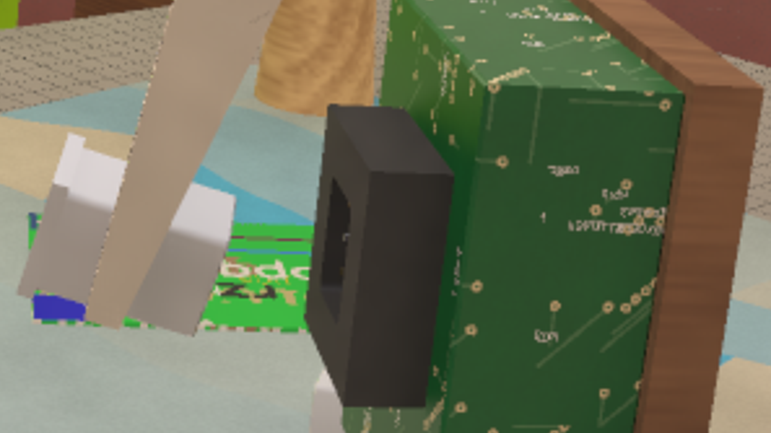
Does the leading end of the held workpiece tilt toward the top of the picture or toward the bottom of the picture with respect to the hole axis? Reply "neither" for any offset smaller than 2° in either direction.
Down

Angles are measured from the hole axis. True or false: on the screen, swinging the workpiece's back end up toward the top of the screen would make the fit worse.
True

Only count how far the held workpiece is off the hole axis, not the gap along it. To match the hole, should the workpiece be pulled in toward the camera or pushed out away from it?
Pulled in

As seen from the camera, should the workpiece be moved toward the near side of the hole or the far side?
near

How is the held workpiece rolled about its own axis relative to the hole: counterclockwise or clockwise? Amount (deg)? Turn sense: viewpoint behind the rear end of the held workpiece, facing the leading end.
Clockwise, 13°

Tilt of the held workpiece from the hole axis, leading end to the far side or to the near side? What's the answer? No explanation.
Near side

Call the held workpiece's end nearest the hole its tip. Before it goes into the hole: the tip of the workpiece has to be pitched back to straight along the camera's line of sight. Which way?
Away from the lens

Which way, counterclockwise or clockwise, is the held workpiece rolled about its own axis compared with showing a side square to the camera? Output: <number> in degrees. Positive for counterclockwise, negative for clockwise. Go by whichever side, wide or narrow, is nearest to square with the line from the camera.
-33

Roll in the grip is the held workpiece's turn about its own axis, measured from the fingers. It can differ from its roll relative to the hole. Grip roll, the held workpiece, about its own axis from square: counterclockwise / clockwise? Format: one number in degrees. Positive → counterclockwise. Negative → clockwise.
4

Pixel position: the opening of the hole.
[335, 249]

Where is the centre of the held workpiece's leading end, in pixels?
[215, 266]

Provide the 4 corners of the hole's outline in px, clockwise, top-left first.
[332, 174], [351, 207], [337, 327], [319, 289]

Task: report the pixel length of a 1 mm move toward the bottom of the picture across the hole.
8.8

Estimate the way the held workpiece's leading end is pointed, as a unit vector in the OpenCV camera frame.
[0.94, 0.31, 0.10]

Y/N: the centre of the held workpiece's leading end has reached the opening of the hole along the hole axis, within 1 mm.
No

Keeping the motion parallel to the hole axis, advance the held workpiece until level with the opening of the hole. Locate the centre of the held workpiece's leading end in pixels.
[323, 270]
